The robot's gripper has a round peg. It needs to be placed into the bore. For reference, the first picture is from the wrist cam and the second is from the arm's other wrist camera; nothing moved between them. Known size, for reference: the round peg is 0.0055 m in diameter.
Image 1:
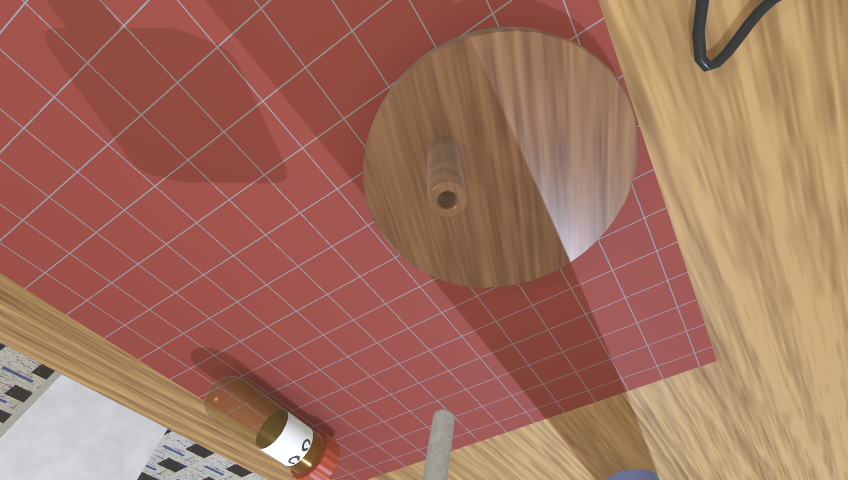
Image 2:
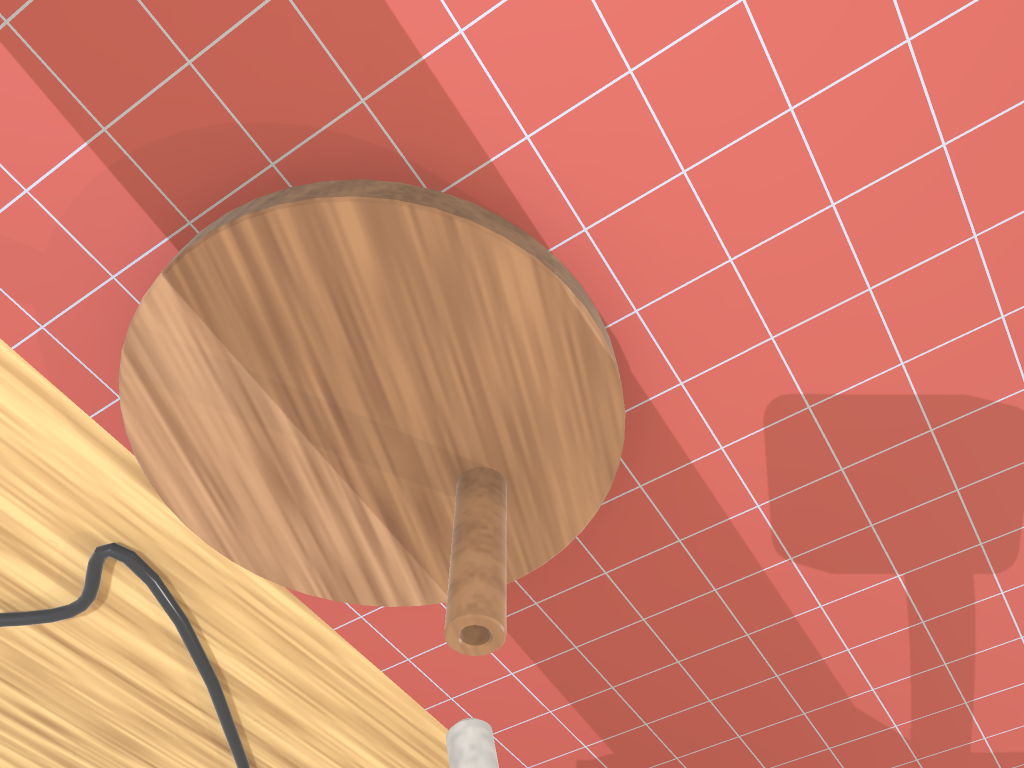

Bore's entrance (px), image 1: [447, 200]
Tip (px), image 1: [444, 413]
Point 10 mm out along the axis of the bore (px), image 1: [449, 217]
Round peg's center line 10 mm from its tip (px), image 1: [438, 452]
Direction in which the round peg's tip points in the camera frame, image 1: [0.17, -0.57, 0.80]
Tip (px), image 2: [468, 728]
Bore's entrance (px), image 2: [475, 637]
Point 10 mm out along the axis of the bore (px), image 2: [473, 681]
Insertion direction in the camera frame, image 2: [0.00, -0.55, 0.84]
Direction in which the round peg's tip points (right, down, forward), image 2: [-0.18, -0.50, 0.85]
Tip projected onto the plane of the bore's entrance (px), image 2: [479, 483]
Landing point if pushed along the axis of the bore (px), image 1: [439, 297]
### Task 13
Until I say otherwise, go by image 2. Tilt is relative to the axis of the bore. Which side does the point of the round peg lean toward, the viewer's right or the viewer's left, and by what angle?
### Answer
The viewer's left, 10°
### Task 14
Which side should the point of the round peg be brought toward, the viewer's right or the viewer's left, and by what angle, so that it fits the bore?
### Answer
The viewer's right, 10°
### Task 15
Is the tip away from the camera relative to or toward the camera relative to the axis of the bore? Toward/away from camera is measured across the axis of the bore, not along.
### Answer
Toward
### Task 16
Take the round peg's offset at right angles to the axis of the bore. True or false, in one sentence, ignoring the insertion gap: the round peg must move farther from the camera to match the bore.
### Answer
True, it must move farther from the camera.
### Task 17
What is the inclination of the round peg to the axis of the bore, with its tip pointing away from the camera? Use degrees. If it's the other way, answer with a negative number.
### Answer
3
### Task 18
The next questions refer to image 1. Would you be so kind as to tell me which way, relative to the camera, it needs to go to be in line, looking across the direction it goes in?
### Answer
Toward the camera
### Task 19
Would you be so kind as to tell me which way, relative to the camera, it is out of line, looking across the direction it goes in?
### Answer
Away from the camera
